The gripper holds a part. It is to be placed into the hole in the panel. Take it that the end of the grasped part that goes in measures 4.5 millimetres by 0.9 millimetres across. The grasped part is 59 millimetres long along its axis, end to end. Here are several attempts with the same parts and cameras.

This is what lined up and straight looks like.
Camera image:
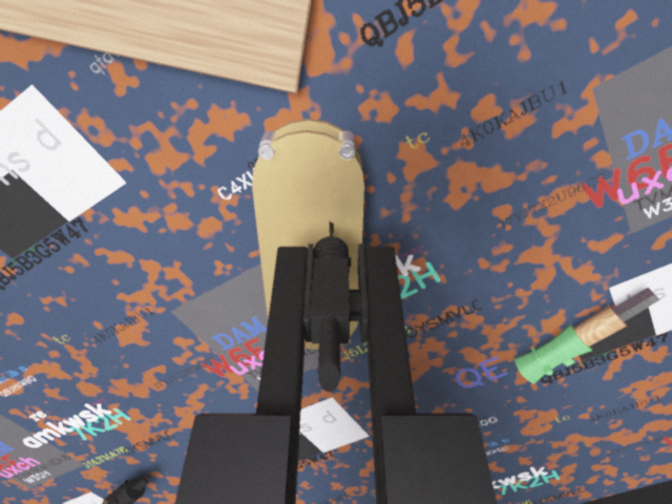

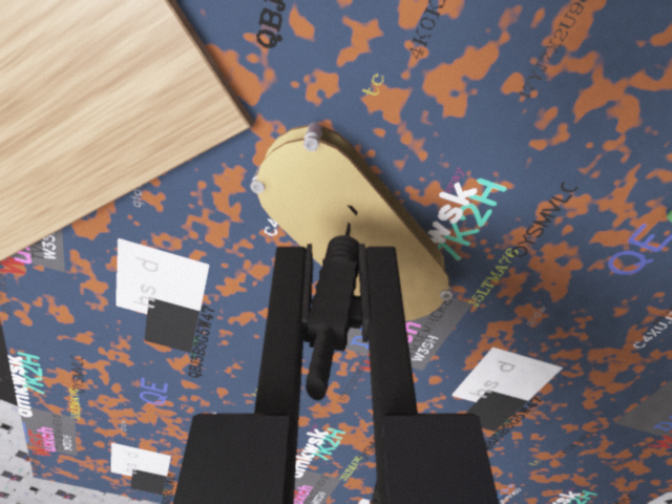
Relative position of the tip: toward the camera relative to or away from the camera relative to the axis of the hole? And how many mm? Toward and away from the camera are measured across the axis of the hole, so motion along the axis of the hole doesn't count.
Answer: away, 0.8 mm

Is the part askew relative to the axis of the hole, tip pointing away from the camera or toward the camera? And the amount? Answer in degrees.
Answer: toward, 4°

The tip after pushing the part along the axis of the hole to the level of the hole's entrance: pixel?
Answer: (350, 211)
